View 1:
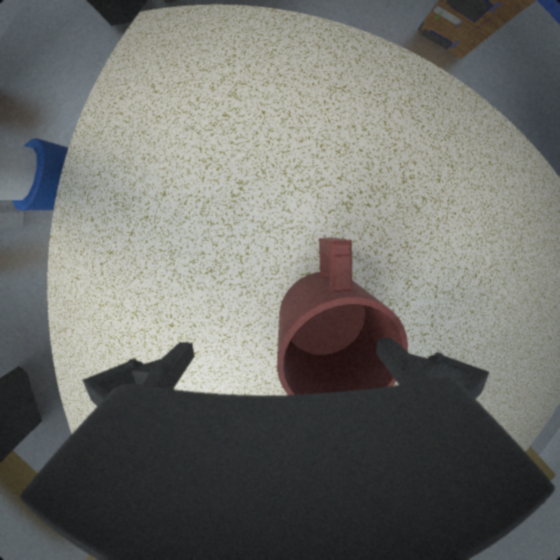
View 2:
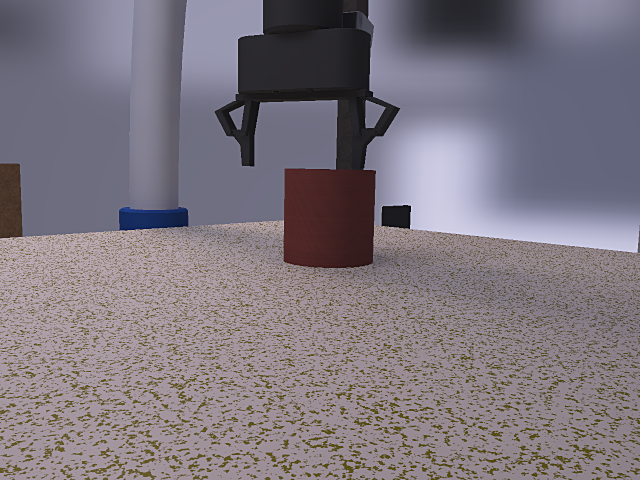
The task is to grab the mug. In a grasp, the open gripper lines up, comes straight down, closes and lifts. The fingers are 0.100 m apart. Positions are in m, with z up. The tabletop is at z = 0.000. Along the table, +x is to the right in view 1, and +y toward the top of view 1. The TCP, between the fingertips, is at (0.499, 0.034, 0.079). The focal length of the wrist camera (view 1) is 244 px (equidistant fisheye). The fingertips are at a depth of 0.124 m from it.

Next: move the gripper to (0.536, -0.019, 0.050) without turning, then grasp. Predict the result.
A finger catches its edge, and pushes it aside.

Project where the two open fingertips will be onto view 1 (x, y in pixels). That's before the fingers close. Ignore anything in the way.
(266, 397) and (397, 387)
